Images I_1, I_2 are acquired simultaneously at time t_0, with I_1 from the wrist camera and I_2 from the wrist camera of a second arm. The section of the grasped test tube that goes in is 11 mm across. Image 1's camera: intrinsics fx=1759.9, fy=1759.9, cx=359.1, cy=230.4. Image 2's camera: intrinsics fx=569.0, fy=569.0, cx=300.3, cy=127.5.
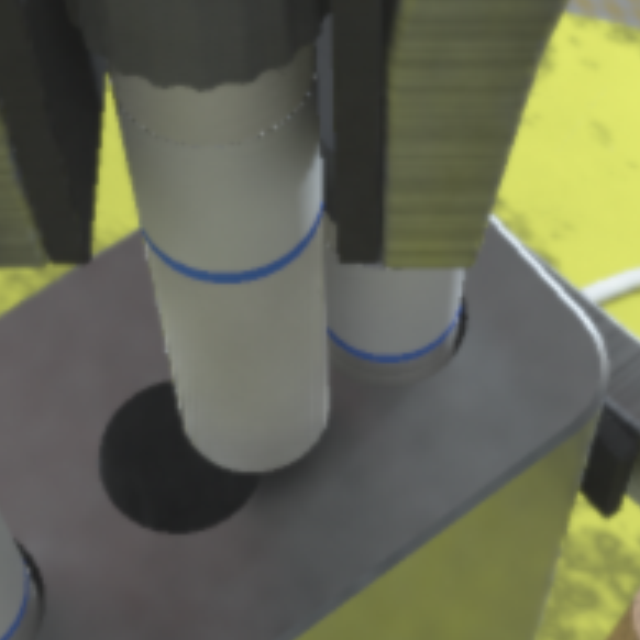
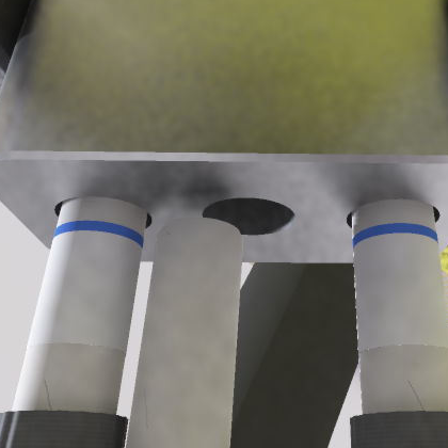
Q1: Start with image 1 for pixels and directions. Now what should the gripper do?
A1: Move the grasped test tube 5.9 mm left and 1.4 mm towards the camera. Then push it straight in.
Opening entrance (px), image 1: (181, 454)
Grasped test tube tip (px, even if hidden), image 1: (255, 408)
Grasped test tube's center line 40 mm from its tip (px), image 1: (216, 92)
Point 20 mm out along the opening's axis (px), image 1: (153, 333)
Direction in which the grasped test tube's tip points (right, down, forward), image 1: [0.00, 0.52, 0.86]
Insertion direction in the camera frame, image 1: [0.00, 0.50, 0.87]
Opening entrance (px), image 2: (249, 217)
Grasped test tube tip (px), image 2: (201, 231)
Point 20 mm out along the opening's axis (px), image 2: (240, 379)
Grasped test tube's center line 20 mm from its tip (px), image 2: (183, 402)
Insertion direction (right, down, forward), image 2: [0.00, -0.85, 0.53]
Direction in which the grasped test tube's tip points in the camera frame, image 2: [0.01, -0.85, 0.52]
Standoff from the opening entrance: 2.6 mm
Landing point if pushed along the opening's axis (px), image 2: (203, 213)
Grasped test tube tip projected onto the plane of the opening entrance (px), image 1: (257, 422)
